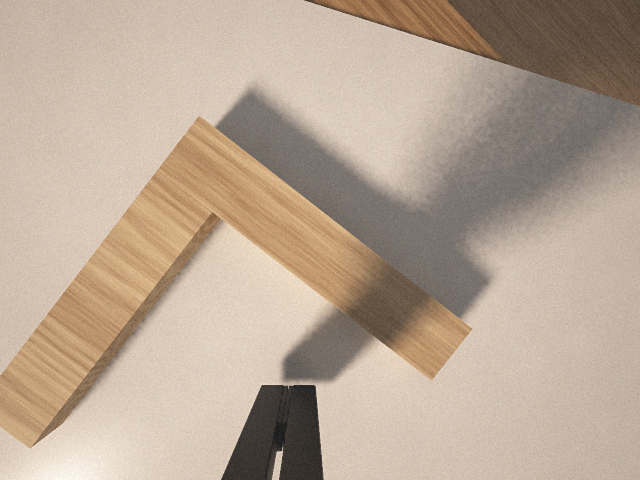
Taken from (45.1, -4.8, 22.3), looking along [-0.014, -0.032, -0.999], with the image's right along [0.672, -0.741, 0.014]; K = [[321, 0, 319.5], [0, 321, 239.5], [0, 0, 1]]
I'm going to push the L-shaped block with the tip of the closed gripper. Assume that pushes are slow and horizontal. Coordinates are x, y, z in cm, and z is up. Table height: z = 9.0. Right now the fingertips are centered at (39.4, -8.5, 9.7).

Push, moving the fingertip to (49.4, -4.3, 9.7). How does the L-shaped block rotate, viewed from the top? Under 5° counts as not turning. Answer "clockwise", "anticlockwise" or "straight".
anticlockwise
